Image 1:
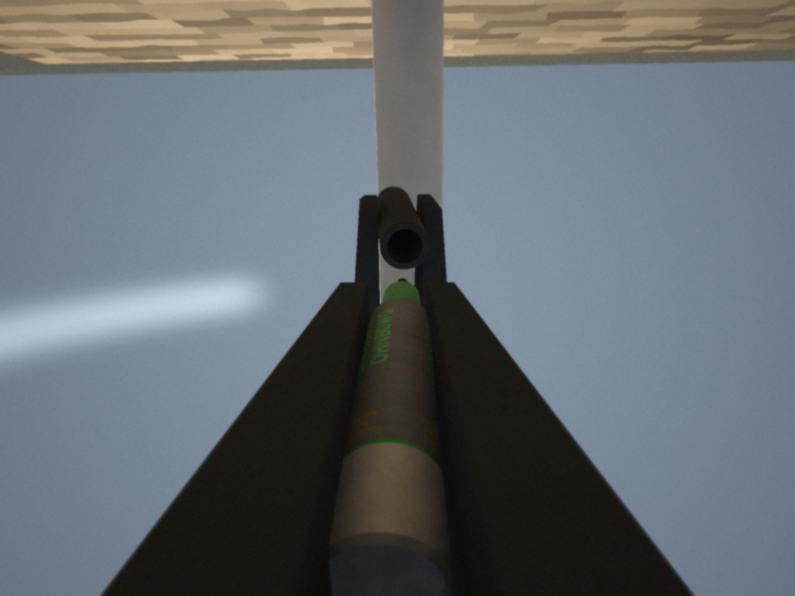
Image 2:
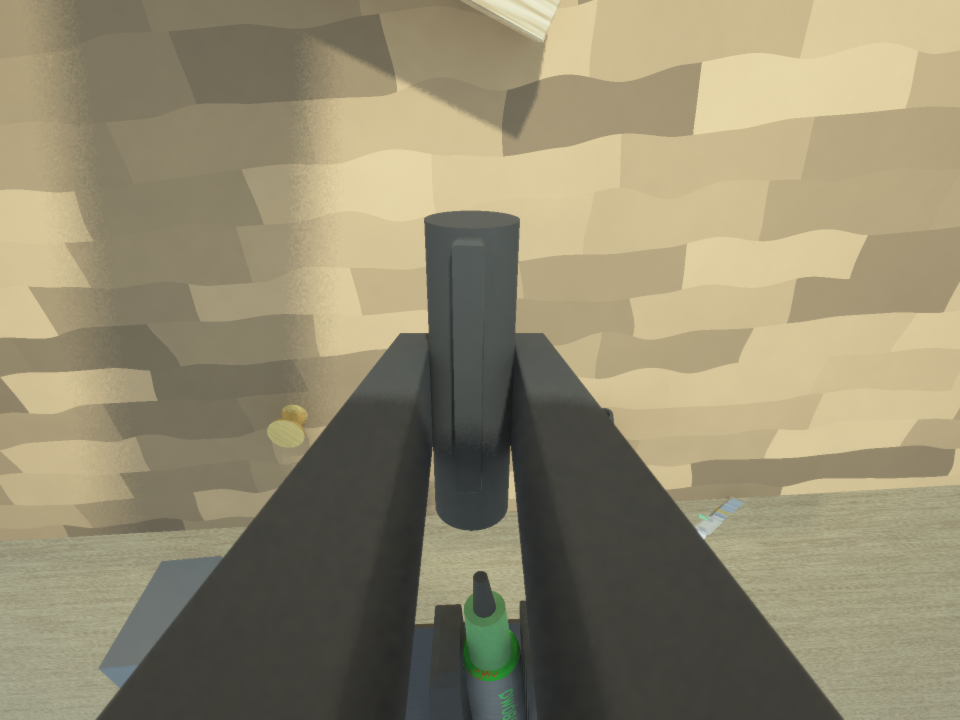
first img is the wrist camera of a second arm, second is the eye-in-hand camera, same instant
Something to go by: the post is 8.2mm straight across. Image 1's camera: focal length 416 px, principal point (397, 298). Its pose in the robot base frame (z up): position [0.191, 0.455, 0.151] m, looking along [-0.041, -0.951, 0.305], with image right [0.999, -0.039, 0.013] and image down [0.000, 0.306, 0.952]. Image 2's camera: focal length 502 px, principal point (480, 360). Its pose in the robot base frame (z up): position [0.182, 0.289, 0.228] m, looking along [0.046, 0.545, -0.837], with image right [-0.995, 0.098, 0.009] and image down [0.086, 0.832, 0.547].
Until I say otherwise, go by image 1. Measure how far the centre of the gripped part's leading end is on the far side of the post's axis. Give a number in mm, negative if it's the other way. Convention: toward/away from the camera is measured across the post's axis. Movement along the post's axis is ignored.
-5
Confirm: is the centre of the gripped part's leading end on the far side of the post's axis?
no
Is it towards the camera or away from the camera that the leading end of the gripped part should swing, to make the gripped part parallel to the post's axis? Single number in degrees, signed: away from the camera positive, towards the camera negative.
0
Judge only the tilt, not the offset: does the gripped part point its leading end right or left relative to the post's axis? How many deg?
6° right
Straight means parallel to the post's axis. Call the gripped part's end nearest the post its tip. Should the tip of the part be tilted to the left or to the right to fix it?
The tip should be tilted to the left.
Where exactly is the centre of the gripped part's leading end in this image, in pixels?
(404, 246)
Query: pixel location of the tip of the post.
(402, 283)
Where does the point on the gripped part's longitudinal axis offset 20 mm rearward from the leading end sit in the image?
(398, 224)
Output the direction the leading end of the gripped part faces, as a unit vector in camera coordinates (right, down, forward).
[0.07, 0.42, -0.90]
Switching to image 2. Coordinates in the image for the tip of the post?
(480, 576)
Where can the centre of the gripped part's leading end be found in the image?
(471, 505)
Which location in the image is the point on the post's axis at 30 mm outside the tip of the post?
(459, 428)
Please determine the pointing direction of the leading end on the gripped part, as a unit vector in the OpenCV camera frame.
[-0.01, 0.90, 0.44]
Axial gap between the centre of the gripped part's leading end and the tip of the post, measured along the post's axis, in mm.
11 mm
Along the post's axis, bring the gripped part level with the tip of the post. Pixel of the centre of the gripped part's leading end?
(478, 554)
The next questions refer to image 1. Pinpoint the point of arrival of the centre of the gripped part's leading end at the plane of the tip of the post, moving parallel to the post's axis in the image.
(403, 262)
